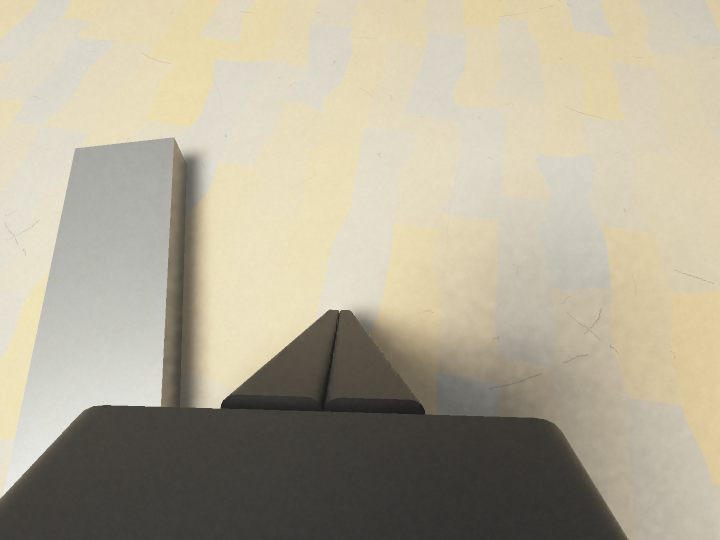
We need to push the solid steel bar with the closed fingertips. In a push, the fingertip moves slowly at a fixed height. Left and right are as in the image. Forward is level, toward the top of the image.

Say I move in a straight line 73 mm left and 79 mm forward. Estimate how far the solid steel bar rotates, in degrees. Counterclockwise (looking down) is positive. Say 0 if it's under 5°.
17
